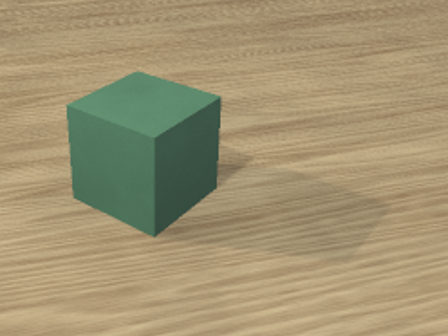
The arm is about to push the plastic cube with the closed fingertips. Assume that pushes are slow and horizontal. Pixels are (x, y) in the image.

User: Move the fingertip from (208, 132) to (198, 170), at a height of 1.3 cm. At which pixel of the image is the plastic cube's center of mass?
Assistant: (145, 148)

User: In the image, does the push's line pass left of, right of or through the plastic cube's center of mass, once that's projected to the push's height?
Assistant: Right of it

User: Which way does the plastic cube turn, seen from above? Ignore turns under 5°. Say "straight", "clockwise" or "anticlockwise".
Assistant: clockwise
